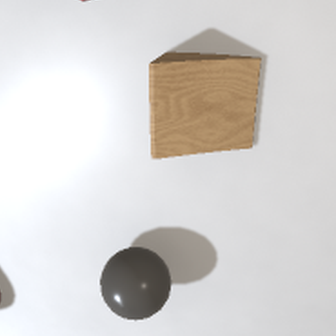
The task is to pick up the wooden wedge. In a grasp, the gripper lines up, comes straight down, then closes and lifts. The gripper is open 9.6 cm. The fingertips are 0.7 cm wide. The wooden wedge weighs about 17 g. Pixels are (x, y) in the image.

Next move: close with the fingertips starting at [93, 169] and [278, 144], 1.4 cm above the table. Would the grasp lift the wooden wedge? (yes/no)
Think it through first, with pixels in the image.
Way in: clear.
The fingers overlap it by 0.8 cm from their tips.
They meet a corner or a slope.
That's too steep for friction to hold.
Answer: no
